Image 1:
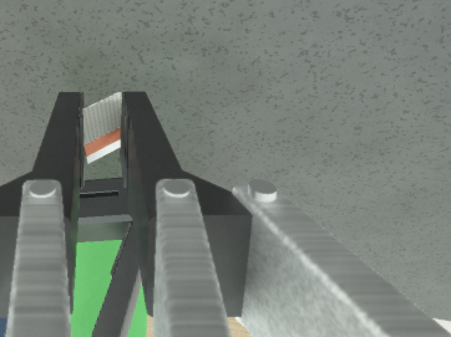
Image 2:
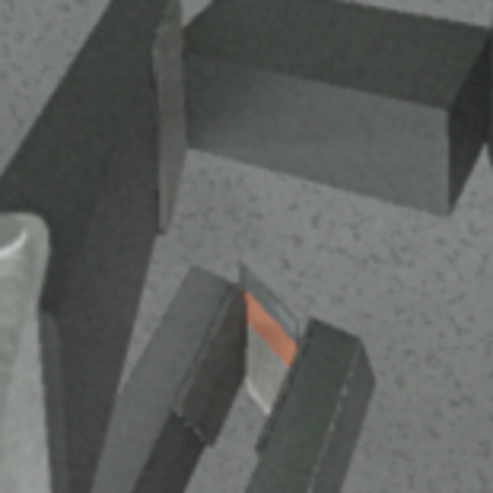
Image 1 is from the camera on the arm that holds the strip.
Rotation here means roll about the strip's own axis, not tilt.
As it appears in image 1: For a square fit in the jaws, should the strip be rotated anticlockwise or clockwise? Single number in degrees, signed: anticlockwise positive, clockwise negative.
-27

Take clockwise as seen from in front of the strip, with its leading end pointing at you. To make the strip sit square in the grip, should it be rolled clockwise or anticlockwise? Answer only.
Anticlockwise

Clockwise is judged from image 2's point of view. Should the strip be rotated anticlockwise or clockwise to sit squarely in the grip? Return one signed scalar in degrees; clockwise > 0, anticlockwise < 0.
-27

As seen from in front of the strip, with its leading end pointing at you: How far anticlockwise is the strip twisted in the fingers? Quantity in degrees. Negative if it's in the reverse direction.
-27
